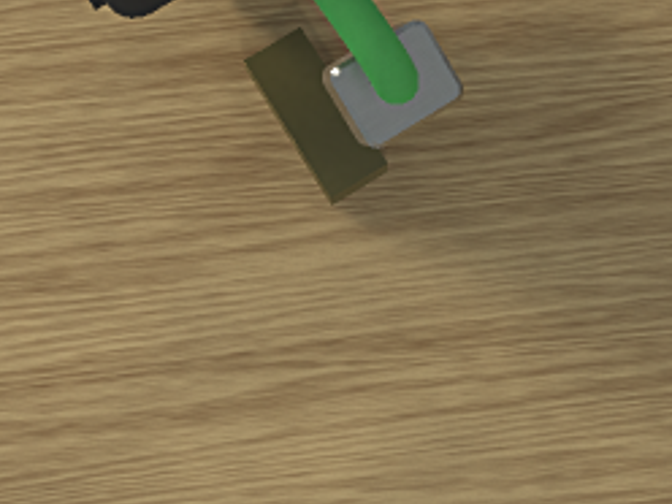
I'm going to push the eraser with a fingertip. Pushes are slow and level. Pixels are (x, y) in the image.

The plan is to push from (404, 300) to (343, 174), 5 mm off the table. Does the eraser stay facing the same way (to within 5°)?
Yes.
